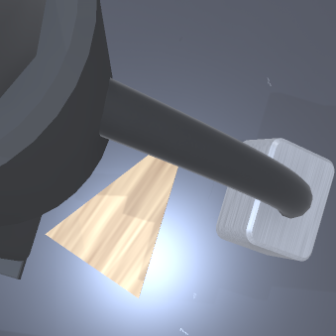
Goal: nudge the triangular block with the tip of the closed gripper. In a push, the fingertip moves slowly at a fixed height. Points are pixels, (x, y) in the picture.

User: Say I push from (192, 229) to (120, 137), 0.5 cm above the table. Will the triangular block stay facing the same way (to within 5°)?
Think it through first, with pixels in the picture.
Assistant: In the picture, it goes mostly up.
The center of mass is at (126, 221).
The push's line passes right of the center of mass.
Pushing up, right of the center of mass, turns it counterclockwise.
Answer: No
